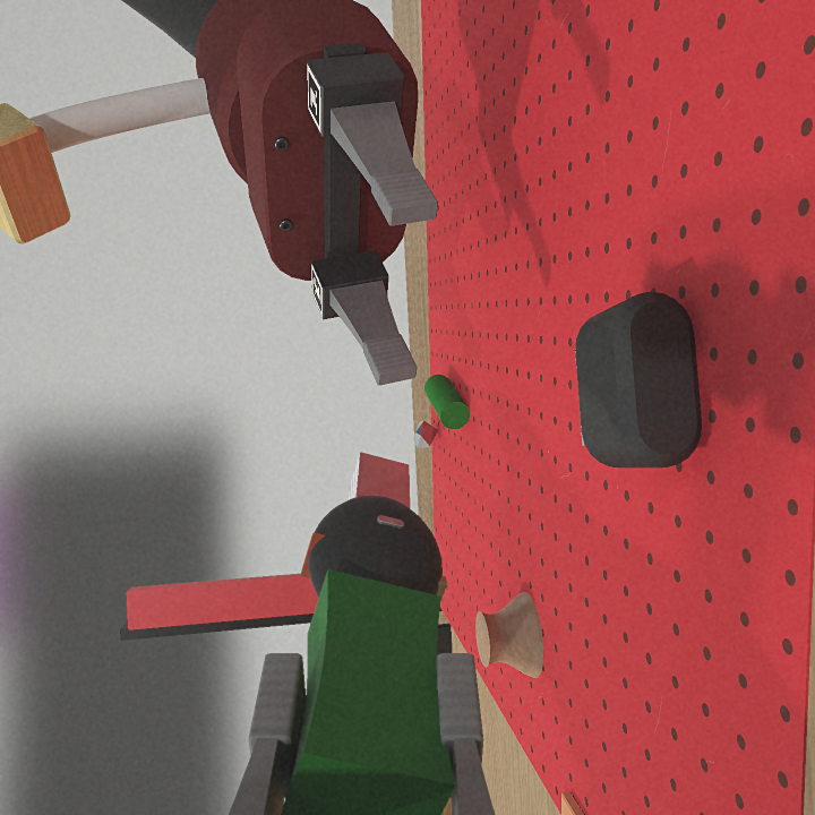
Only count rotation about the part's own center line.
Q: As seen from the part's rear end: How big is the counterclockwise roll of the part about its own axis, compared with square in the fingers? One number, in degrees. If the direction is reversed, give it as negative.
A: -17
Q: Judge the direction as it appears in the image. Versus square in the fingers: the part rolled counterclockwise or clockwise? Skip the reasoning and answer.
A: clockwise
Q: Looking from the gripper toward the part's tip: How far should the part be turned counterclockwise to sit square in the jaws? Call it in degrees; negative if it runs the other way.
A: 17
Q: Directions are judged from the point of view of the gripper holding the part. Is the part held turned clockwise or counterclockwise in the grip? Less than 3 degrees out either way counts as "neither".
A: clockwise
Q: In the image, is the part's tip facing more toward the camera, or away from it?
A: away
